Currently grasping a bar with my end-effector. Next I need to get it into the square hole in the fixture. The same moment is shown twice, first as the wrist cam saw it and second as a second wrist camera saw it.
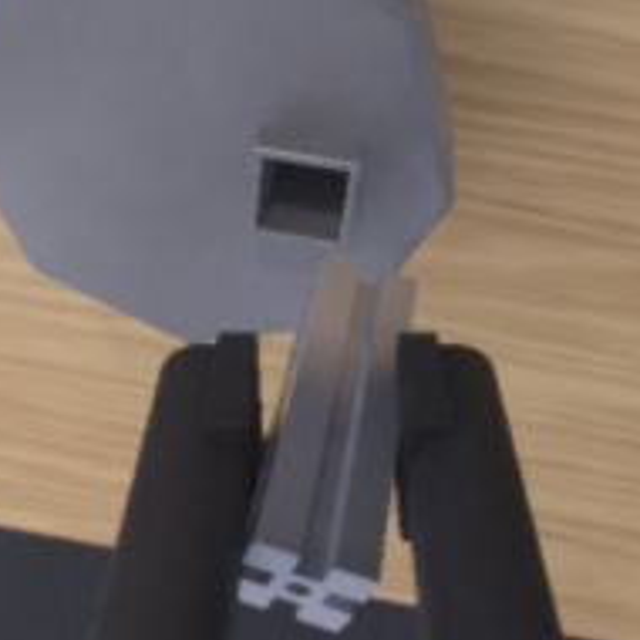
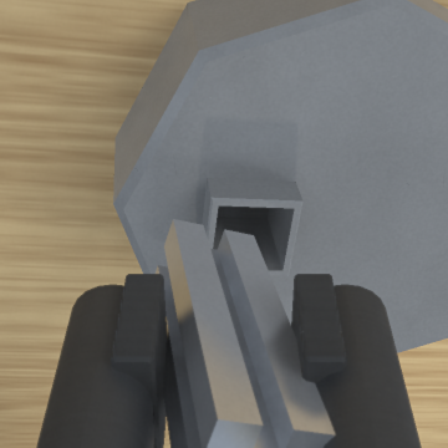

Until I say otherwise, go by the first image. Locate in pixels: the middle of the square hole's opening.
[301, 200]
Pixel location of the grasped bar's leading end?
[357, 293]
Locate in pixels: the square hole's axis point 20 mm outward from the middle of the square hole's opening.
[282, 272]
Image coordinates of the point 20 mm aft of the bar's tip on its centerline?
[337, 392]
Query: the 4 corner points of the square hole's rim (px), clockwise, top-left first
[261, 157], [350, 171], [339, 242], [255, 228]
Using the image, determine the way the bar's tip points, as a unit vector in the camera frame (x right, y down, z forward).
[0.17, -0.62, 0.77]
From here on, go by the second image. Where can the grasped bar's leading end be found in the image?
[201, 263]
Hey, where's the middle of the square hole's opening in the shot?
[251, 239]
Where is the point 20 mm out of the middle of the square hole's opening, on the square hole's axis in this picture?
[267, 303]
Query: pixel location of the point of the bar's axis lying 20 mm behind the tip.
[219, 331]
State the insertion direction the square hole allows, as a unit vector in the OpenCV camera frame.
[-0.12, -0.47, 0.88]
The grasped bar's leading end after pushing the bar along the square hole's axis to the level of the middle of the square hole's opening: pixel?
[194, 214]
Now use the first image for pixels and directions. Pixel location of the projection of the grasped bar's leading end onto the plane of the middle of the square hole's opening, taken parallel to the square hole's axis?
[365, 236]
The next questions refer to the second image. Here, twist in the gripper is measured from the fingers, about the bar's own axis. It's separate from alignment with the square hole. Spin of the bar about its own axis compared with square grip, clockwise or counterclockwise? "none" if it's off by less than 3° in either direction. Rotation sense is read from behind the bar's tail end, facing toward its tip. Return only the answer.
clockwise
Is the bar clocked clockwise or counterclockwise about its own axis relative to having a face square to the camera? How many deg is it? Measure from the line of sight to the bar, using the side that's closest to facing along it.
30.1° clockwise
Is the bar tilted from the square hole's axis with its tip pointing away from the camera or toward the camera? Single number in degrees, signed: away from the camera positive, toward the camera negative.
4.5
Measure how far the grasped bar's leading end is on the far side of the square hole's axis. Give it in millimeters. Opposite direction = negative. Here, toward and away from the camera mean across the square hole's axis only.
-8.5
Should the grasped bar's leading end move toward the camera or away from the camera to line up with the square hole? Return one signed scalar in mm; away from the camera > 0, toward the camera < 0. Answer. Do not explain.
8.5
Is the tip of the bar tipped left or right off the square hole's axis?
left
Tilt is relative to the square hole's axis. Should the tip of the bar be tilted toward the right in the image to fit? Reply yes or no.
yes
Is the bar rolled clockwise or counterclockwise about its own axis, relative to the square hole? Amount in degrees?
12.2° clockwise
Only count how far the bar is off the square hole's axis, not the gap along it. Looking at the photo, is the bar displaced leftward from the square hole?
Yes
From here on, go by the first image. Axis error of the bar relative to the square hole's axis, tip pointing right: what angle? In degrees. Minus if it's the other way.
2.3
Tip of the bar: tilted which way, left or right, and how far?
2.3° to the right
